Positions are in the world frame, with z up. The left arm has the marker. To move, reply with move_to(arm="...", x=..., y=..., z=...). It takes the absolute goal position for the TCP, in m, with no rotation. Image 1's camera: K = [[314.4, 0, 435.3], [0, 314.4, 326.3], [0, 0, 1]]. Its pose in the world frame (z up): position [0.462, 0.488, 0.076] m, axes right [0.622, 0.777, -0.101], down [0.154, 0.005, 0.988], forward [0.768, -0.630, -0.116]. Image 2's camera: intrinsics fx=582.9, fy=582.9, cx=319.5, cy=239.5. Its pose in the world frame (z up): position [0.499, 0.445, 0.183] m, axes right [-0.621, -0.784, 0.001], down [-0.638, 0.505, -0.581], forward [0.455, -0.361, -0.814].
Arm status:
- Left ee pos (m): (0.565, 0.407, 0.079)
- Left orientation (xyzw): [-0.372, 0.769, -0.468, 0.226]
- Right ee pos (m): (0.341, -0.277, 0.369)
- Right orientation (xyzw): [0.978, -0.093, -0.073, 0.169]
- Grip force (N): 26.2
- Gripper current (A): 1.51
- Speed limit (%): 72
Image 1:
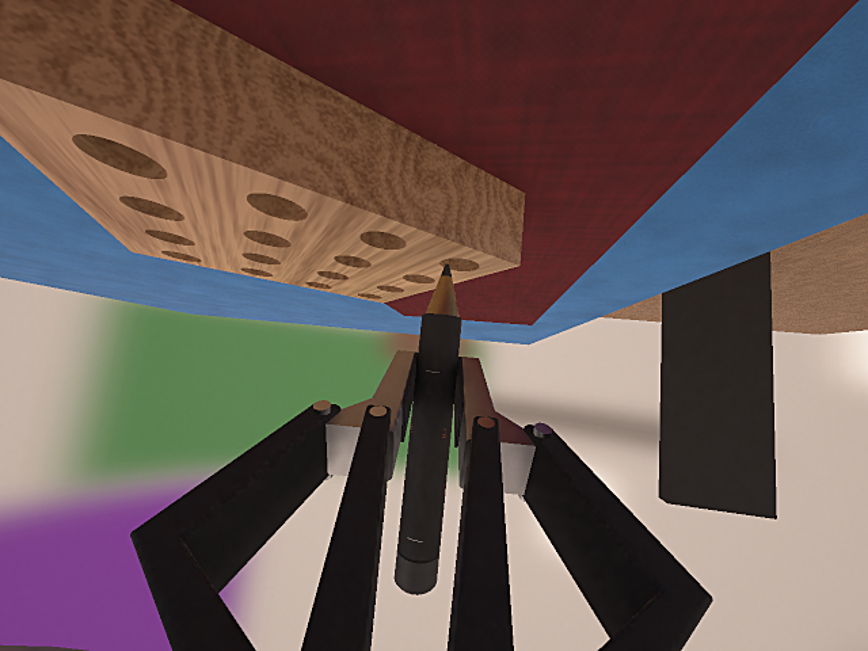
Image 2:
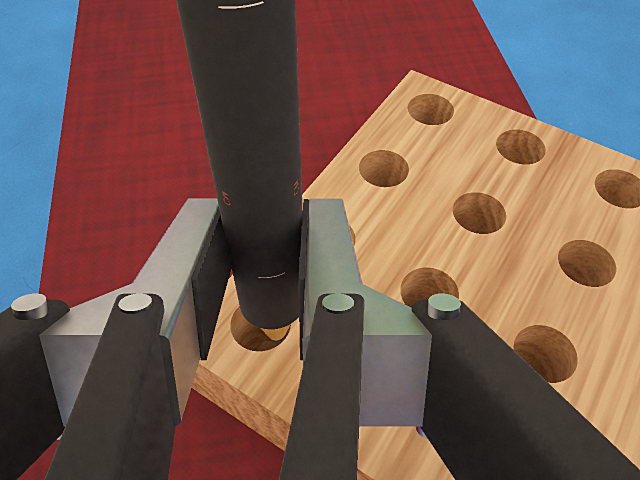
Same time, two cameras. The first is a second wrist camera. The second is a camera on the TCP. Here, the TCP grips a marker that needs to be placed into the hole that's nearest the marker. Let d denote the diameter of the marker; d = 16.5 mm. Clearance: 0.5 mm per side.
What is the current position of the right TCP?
(0.341, -0.277, 0.369)

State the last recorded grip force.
26.2 N

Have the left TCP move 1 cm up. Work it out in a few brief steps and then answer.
Now at (0.565, 0.407, 0.079)
Move by (0.000, 0.000, 0.010)
x: 0.565 + 0.000 = 0.565
y: 0.407 + 0.000 = 0.407
z: 0.079 + 0.010 = 0.089
Answer: move_to(arm="left", x=0.565, y=0.407, z=0.089)
